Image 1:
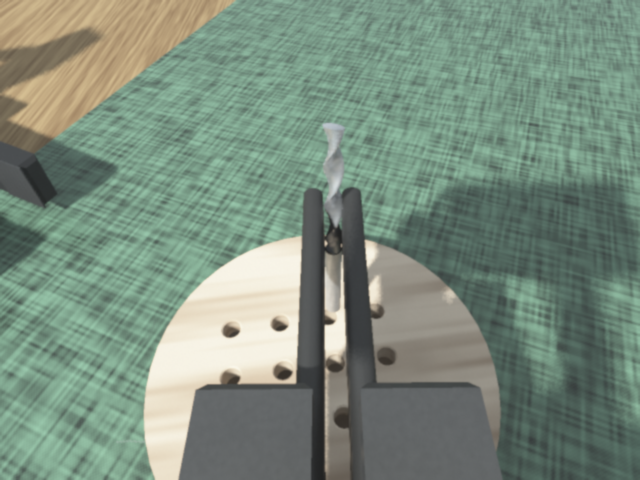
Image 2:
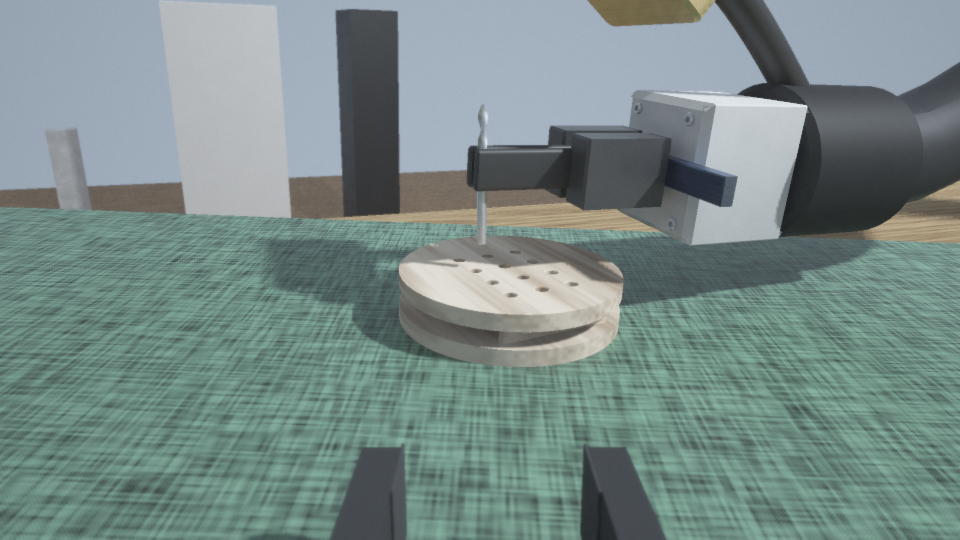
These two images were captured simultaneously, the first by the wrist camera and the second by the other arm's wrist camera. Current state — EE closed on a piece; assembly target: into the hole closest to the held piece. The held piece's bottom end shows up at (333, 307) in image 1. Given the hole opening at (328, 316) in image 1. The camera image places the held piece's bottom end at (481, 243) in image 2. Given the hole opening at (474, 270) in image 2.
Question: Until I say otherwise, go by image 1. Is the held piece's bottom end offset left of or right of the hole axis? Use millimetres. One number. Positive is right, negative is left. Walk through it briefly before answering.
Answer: Lower end at (333, 307), hole at (328, 316)
Gap along the axis ≈ 10.1 mm
Pushed straight in, it lands at (333, 325)
Its miss has a component of 5.1 px right
Scale that way ≈ 3.65 px/mm
Offset = 5.1 / 3.65 = 1.4 mm
Final answer: 1.4
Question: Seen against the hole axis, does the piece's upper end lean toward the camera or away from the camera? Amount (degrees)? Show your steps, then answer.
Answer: If it were straight, the piece would be seen about 30° from end-on
It's seen about 31° from end-on
Its upper end leans 31 - 30 = 1° away from the camera, so its lower end points toward the camera
Final answer: away, 1 deg
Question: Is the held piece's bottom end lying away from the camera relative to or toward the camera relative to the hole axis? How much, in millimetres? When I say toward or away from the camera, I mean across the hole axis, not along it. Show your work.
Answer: Image 1: lower end at (333, 307), hole at (328, 316)
Image 2: lower end at (481, 243), hole at (474, 270)
Let g be the gap along the axis, d the offset away from image 1's camera, and s the offset to the right in image 1
s ≈ 1.4 mm
In image 1 it looks 2.3 mm out along the axis: 0.48 g + 0.88 d - 0.01 s = 2.3
In image 2 it looks 10.3 mm out along the axis: 0.94 g - 0.13 d + 0.32 s = 10.3
Solving: g = 10.1 mm, d = -2.9 mm
Final answer: toward, 2.9 mm
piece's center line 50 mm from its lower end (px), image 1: (333, 140)
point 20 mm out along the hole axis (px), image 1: (326, 275)
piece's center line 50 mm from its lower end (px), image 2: (482, 111)
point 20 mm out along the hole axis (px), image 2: (476, 220)
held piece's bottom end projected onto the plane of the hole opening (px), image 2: (480, 268)
